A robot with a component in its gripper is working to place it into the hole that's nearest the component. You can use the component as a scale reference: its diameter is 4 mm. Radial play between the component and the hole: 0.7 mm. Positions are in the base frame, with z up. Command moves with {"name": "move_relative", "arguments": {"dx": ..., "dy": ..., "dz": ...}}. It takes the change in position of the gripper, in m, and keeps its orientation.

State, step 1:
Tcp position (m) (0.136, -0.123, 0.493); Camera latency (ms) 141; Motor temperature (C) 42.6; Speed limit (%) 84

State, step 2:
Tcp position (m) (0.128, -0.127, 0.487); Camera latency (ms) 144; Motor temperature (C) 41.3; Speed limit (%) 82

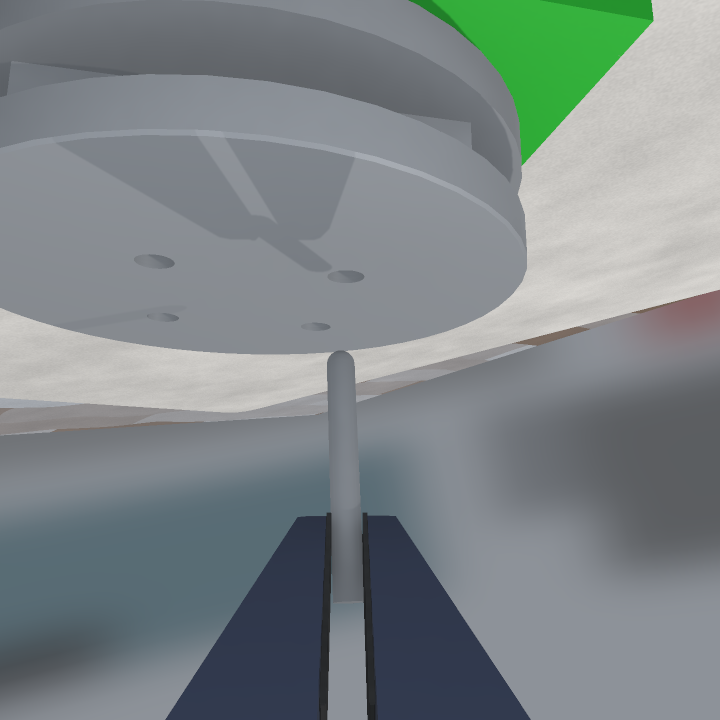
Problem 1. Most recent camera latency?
144 ms
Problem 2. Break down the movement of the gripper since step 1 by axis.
(-0.008, -0.004, -0.006)
